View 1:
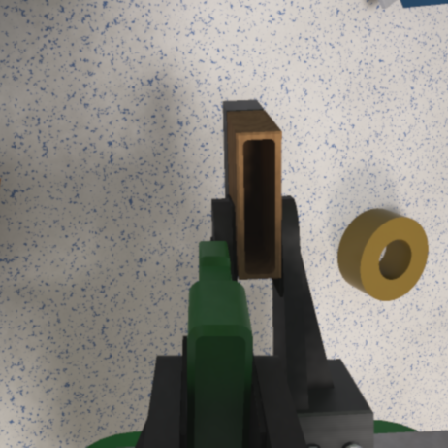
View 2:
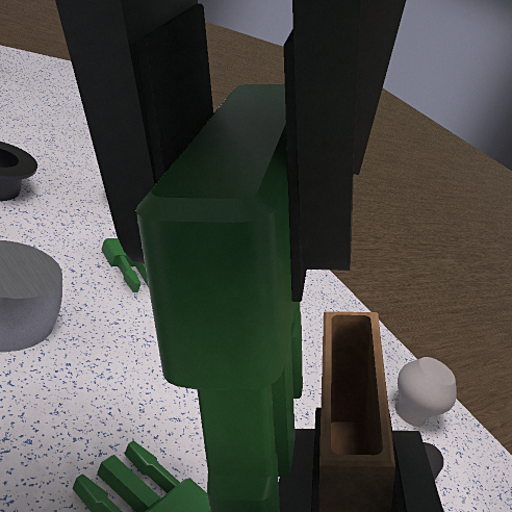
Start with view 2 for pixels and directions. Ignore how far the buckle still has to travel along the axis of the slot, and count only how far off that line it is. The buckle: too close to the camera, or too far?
Too close
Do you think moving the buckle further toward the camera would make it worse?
Yes
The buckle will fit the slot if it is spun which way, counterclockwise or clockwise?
counterclockwise
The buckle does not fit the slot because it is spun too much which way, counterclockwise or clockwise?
clockwise
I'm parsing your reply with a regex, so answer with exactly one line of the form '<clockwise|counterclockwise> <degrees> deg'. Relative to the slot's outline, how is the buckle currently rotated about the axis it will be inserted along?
clockwise 3 deg
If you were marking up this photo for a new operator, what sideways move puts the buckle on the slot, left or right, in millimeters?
Right, 9.8 mm
